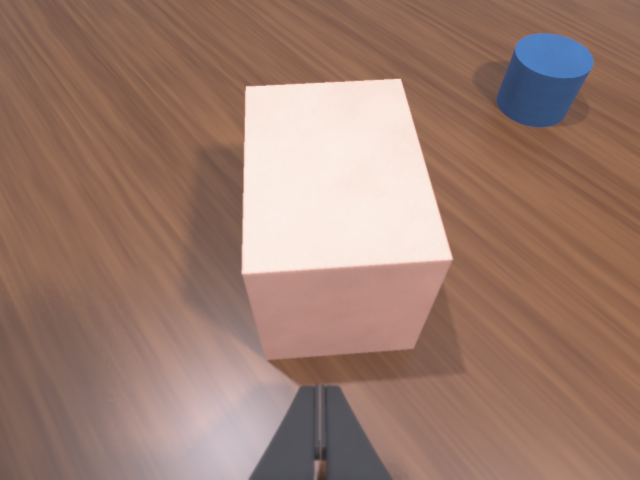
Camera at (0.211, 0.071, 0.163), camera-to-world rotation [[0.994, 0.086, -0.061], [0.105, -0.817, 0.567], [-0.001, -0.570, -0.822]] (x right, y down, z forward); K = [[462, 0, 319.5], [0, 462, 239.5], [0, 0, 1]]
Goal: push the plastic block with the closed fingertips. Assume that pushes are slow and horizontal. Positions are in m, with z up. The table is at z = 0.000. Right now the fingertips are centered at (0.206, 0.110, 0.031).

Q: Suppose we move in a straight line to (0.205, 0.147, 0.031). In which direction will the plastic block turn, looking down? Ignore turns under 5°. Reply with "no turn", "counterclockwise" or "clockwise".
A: no turn
